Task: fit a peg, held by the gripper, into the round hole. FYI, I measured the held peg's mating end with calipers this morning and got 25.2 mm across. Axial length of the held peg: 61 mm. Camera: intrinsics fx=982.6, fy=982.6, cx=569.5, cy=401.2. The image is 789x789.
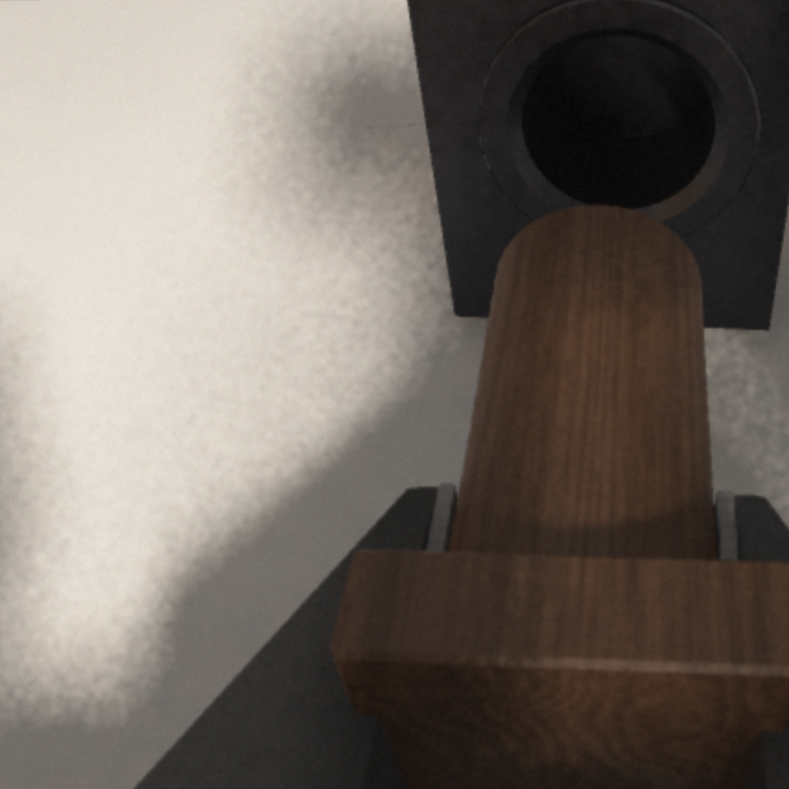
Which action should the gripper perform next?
Tilt the peg's rear end 3° left, pivoting on its leading end. Move the peg 2.1 mm closer to the camera. Then slide it straight in.
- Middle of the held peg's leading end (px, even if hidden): [598, 284]
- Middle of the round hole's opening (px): [616, 136]
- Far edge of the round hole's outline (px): [606, 216]
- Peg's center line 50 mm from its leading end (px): [577, 642]
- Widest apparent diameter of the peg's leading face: 181 px
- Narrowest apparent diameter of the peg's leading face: 141 px
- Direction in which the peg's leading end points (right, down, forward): [0.06, -0.72, 0.69]
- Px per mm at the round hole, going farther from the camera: 6.2
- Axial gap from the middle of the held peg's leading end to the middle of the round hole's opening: 31.1 mm
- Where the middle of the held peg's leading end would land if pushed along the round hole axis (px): [616, 149]
